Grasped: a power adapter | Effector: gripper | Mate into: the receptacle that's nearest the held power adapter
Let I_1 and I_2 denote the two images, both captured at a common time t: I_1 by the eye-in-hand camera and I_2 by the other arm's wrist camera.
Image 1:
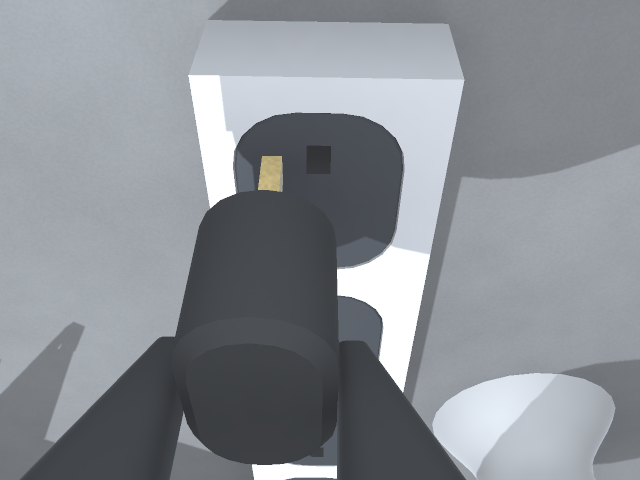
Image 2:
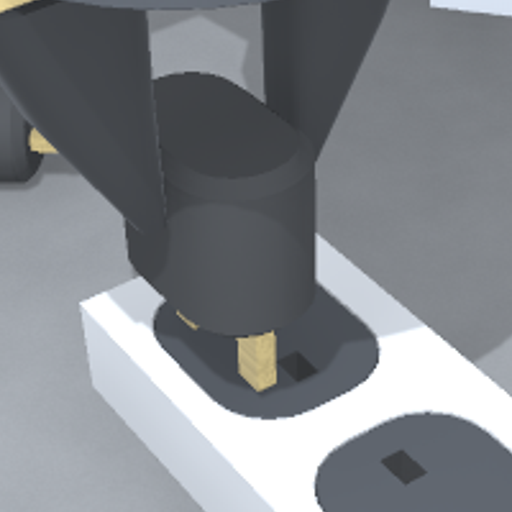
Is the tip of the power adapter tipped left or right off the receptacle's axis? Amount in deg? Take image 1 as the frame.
left, 0.9°
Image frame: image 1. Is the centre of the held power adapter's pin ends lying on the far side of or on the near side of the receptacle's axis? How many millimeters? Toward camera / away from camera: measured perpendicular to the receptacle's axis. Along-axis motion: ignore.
far side, 1.4 mm
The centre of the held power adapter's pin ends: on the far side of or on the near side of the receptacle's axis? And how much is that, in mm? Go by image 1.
far side, 1.4 mm
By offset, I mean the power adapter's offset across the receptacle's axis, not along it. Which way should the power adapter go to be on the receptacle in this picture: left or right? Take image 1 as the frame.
right
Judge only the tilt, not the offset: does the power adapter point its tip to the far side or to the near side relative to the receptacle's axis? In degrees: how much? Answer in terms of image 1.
far side, 1.3°
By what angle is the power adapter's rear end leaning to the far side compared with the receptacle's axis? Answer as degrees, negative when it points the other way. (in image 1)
-1.3
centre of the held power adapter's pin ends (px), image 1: (275, 207)
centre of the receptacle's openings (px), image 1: (318, 200)
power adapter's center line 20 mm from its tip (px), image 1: (269, 275)
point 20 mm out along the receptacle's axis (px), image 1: (316, 267)
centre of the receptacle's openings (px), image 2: (264, 335)
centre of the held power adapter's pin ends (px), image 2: (225, 349)
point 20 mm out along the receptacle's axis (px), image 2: (260, 253)
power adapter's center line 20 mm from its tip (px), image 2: (219, 264)
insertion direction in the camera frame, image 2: [0.05, 0.70, 0.71]
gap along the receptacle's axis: 2.0 mm
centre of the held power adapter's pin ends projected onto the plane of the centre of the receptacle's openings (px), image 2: (225, 356)
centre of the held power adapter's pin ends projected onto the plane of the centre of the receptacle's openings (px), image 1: (275, 201)
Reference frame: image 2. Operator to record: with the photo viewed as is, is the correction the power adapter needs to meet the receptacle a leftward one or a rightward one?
Rightward
